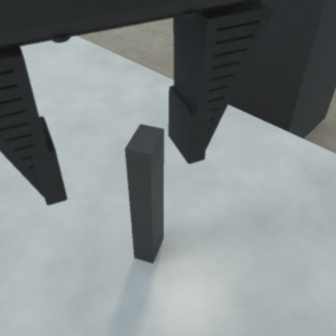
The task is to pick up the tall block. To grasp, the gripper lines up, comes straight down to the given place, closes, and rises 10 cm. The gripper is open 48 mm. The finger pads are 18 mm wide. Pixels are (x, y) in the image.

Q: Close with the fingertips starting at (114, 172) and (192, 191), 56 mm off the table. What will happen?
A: It's held firmly, and lifts cleanly.
